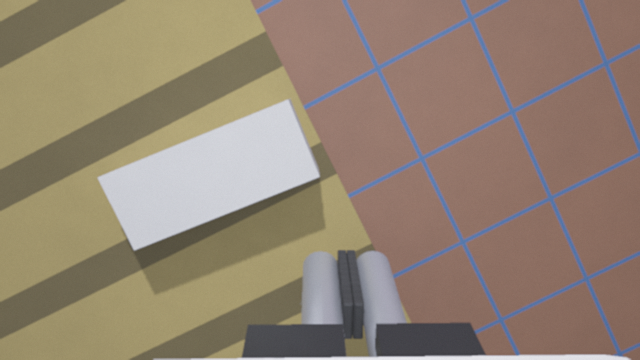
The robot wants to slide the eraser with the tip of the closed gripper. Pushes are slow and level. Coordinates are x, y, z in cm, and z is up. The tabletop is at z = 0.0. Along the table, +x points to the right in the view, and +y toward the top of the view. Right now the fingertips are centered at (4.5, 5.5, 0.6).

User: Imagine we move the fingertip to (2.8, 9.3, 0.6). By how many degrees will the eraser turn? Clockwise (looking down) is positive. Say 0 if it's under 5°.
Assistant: -32
